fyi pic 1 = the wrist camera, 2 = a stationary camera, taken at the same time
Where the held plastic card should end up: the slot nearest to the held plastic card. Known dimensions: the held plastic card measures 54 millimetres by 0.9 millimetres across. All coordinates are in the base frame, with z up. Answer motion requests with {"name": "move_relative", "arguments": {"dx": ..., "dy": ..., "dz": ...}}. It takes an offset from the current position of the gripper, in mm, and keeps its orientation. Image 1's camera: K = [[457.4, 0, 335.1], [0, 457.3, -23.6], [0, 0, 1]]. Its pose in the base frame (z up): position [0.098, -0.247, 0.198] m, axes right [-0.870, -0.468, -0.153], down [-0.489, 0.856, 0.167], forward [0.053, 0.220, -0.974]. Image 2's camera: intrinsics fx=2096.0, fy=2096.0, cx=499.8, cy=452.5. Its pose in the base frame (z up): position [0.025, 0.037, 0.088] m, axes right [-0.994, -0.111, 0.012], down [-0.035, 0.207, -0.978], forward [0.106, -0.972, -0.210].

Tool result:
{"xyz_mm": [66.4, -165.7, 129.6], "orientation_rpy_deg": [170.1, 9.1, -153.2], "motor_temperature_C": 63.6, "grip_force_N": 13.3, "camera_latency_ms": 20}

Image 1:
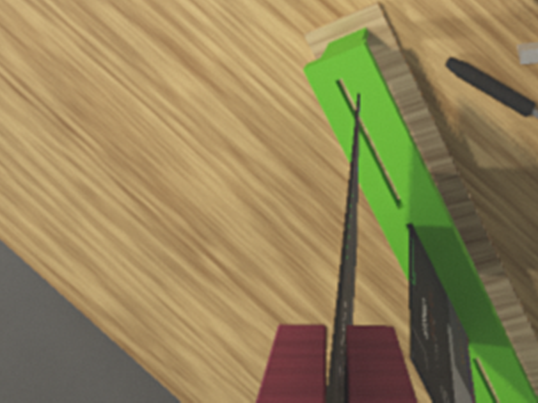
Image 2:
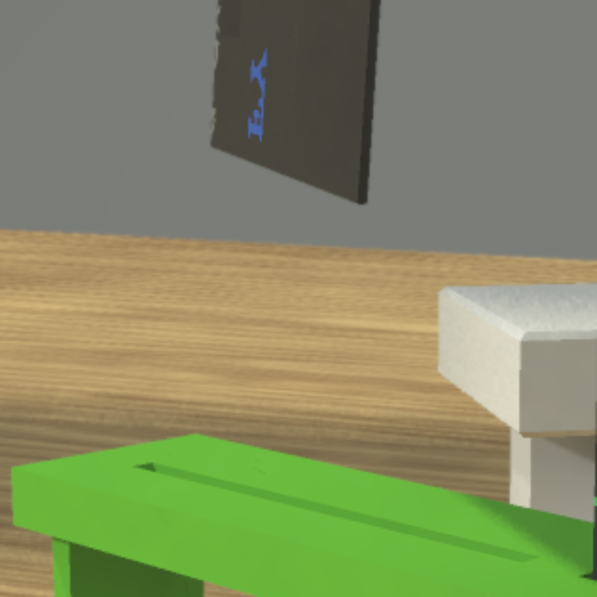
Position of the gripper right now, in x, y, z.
[66.4, -165.7, 129.6]
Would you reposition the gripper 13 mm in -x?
{"name": "move_relative", "arguments": {"dx": -13.0, "dy": 0.0, "dz": 0.0}}
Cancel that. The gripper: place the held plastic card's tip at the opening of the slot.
{"name": "move_relative", "arguments": {"dx": -5.1, "dy": 6.3, "dz": -32.3}}
